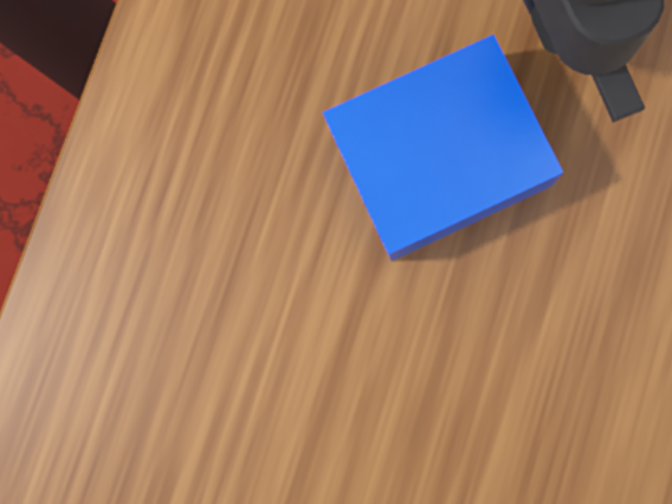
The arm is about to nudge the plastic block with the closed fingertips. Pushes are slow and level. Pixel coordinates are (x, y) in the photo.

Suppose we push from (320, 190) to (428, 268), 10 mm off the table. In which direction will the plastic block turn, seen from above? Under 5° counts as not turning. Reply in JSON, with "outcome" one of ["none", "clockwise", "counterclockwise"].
{"outcome": "counterclockwise"}
